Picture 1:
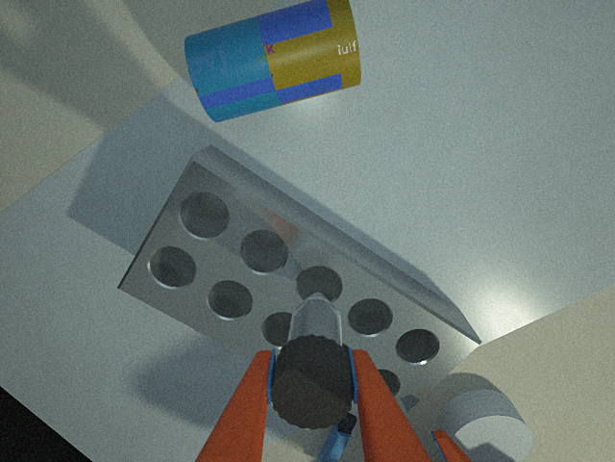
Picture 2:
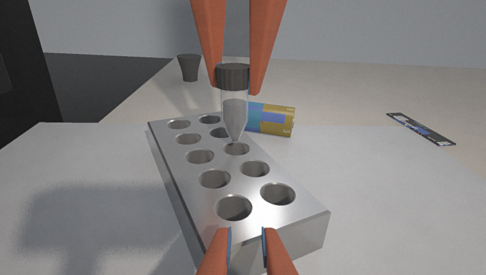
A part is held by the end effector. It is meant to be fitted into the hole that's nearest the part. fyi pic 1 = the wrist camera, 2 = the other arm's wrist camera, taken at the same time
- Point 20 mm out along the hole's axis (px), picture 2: (236,124)
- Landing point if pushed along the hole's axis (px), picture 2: (234,148)
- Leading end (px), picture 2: (234,141)
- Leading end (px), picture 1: (317,297)
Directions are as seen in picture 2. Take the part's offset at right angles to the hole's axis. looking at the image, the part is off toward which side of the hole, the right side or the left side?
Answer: the left side
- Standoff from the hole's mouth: 6.3 mm
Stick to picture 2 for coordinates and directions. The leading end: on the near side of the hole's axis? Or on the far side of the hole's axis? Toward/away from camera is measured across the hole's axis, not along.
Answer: Near side
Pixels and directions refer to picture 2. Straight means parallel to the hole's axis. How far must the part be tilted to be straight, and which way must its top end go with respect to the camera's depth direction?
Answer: 2.3 degrees, top end toward the camera
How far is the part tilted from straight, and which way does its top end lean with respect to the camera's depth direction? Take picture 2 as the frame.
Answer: 2.3 degrees, top end away from the camera
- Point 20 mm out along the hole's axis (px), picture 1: (319,312)
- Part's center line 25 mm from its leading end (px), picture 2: (234,110)
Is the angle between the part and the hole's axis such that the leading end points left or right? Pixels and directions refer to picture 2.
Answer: Right
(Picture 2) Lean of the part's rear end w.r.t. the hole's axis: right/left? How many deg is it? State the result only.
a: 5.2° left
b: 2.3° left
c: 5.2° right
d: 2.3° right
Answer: b
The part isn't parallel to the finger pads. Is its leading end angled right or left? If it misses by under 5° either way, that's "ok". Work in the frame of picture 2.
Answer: ok
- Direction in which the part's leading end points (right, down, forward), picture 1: [0.06, -0.35, 0.93]
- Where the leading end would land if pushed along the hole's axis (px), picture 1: (317,289)
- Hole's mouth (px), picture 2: (236,148)
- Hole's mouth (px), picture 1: (318,286)
